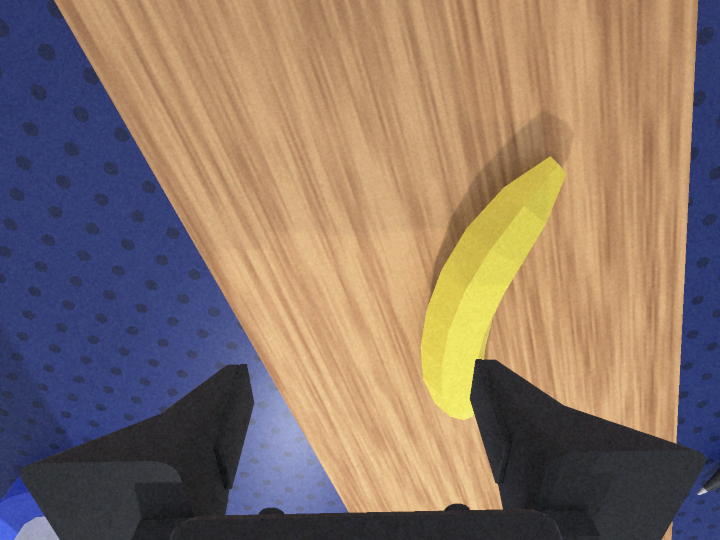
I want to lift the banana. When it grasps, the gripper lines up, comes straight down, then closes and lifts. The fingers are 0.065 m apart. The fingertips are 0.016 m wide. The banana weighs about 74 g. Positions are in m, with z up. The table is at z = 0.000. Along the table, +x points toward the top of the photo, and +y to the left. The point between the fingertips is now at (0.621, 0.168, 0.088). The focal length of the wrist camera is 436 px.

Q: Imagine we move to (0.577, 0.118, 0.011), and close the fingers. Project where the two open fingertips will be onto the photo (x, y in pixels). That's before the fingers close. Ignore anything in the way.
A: (394, 337) and (524, 334)

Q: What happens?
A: It's held firmly, and lifts cleanly.

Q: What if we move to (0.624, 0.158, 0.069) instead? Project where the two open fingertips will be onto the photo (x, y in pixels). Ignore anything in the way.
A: (292, 333) and (489, 329)

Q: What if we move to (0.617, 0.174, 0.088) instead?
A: (234, 394) and (451, 390)
